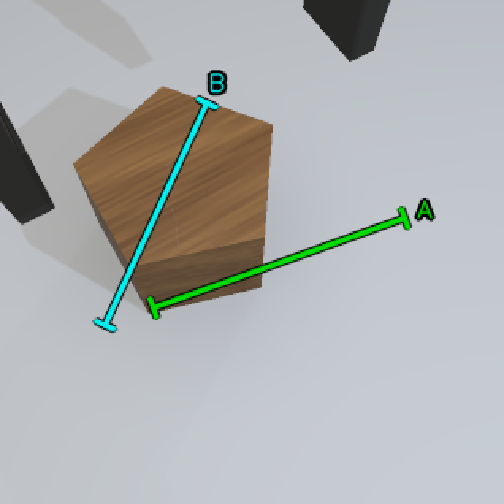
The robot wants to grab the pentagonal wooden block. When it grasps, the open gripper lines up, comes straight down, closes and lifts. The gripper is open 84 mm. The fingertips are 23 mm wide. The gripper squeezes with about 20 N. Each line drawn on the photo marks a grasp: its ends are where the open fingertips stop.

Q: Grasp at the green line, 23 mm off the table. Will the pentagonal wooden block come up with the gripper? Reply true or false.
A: false
